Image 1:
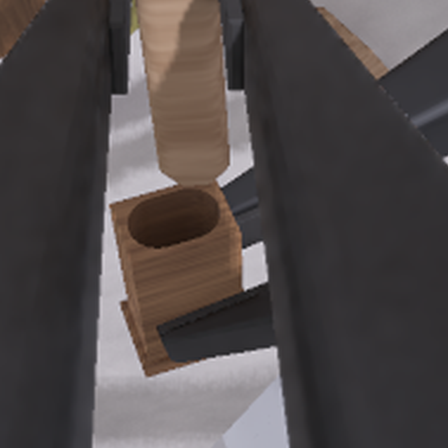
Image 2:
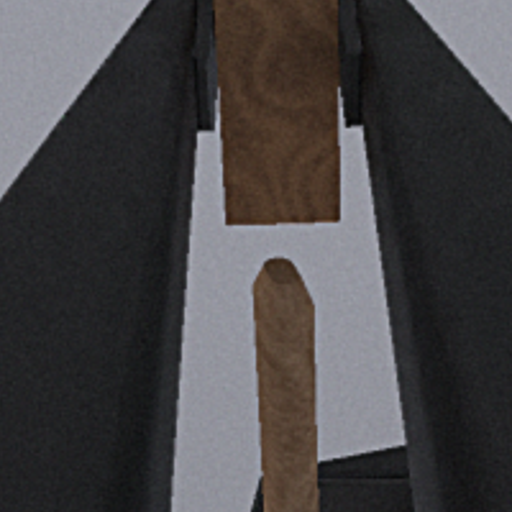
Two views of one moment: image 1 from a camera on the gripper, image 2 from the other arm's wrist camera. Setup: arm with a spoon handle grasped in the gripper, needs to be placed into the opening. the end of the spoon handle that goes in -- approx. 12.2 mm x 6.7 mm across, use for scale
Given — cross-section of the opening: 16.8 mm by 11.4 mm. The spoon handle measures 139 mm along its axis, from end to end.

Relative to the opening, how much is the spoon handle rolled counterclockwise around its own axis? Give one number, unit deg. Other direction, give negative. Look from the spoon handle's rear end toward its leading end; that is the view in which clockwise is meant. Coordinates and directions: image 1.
-17
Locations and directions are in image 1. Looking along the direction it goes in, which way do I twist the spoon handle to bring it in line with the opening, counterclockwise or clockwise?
Twist it 17° counterclockwise.
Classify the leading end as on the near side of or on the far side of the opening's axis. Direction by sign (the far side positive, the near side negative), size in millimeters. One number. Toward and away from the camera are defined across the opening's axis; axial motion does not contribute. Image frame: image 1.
+1.5
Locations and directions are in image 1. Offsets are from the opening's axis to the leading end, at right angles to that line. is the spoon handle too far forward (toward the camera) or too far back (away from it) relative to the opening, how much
too far back, 1.5 mm
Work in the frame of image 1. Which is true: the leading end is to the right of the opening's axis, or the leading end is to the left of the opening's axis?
right
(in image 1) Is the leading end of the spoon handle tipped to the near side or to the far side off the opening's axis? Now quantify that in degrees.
0°
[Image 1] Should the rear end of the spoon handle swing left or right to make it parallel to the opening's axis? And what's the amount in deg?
right, 1°
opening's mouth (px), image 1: [173, 217]
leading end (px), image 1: [195, 176]
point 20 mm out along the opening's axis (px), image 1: [165, 148]
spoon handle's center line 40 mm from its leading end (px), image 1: [178, 11]
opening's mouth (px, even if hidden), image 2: [282, 190]
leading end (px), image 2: [281, 270]
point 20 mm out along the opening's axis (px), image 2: [286, 314]
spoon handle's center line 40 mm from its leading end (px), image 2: [289, 490]
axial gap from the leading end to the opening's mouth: 9.8 mm
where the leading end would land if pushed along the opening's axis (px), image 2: [279, 207]
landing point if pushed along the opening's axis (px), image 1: [198, 208]
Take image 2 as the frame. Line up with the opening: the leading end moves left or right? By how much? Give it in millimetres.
right, 0.4 mm
